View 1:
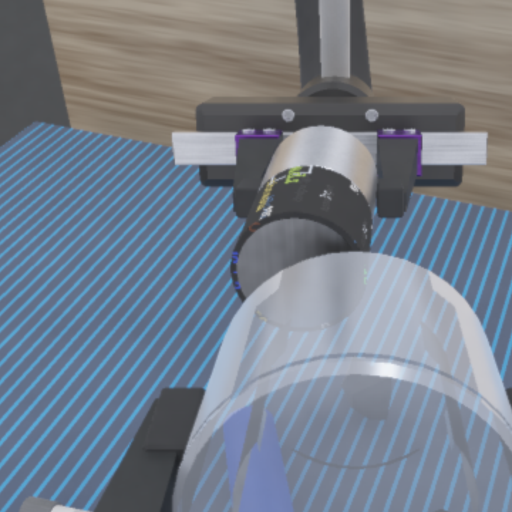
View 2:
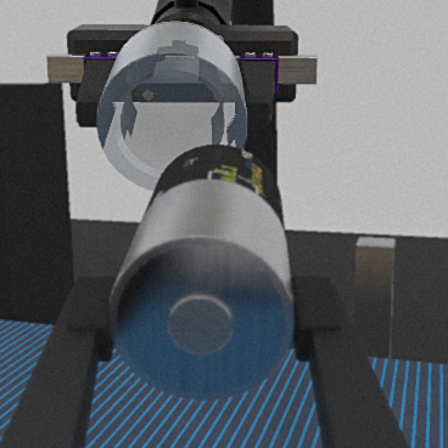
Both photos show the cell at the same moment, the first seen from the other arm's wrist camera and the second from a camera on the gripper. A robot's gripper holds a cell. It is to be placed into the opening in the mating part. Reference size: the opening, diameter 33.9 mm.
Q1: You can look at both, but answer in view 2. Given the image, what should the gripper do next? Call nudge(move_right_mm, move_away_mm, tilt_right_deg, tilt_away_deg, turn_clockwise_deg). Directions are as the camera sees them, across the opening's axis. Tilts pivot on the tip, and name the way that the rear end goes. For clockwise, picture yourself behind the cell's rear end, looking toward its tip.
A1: nudge(-13.7, 0.0, 4, 8, 0)

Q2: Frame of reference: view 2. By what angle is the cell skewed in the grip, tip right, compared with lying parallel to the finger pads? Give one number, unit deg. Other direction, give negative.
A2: 4

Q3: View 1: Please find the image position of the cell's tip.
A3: (298, 275)

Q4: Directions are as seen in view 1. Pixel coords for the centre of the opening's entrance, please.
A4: (355, 380)

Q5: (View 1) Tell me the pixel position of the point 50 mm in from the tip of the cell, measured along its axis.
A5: (319, 192)

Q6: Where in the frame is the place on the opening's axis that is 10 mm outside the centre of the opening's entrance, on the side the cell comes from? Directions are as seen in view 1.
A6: (355, 355)

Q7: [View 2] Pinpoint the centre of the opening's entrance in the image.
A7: (172, 126)

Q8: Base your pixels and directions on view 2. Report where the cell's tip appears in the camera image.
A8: (217, 206)

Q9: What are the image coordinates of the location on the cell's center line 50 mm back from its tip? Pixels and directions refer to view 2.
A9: (204, 294)

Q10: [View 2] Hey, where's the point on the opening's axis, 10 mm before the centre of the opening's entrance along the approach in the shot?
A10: (170, 138)

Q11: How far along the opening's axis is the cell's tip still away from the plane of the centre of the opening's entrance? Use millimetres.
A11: 54.5 mm

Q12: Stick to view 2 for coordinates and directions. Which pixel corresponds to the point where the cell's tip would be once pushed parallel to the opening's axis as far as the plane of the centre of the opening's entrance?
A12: (214, 128)

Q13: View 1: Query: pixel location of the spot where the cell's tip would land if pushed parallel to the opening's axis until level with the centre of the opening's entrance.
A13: (279, 383)

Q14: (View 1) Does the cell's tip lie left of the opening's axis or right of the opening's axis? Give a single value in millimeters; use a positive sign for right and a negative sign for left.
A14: -13.6

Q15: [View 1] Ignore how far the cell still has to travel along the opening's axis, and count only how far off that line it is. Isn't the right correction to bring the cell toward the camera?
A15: Yes

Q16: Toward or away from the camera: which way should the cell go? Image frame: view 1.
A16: Toward the camera
